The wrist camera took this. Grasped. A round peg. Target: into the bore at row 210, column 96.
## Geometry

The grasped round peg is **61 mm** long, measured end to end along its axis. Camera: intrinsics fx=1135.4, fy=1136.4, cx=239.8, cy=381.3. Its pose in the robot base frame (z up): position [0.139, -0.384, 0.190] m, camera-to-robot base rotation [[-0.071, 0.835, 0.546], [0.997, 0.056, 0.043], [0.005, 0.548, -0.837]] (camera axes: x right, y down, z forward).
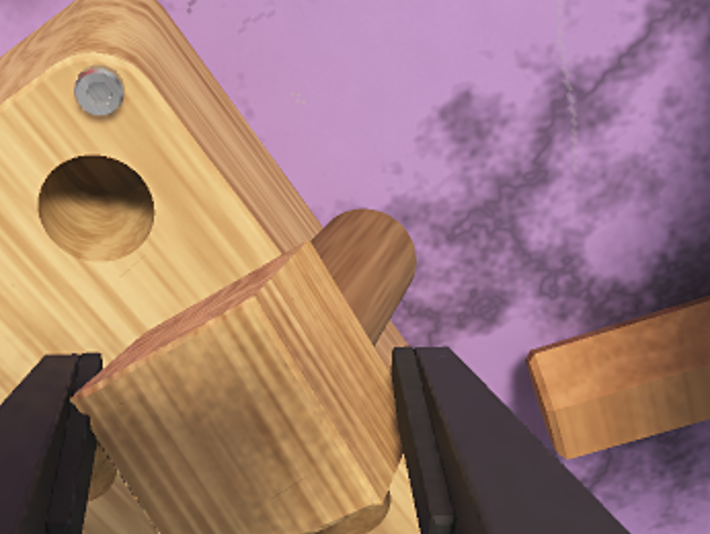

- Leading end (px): (364, 259)
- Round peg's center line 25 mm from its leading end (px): (319, 319)
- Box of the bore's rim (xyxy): [37, 155, 154, 262]
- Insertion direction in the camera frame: [-0.01, -0.55, 0.84]
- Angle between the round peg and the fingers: 21°
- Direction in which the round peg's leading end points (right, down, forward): [0.30, -0.37, 0.88]
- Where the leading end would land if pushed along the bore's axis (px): (363, 250)
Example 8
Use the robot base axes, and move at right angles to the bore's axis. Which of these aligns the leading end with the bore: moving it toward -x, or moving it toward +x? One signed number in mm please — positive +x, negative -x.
-3.5
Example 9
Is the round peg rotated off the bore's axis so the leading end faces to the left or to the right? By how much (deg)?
18° right
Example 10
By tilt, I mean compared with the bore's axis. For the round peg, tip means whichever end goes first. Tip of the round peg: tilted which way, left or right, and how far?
18° to the right
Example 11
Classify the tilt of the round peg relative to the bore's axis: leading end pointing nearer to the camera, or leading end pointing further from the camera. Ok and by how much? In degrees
10° further
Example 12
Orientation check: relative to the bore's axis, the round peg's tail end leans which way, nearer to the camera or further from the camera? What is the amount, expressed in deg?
10° nearer
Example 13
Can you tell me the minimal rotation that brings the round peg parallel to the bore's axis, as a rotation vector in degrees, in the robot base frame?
[-19, 9, 0]
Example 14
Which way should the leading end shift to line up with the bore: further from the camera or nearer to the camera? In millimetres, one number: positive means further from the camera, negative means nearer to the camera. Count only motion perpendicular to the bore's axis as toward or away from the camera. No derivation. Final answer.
-5.8
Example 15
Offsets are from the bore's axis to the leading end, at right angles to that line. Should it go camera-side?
Yes.
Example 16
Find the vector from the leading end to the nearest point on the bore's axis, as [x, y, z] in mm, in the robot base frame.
[-3.5, -35.9, 0.0]
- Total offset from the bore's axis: 36.1 mm
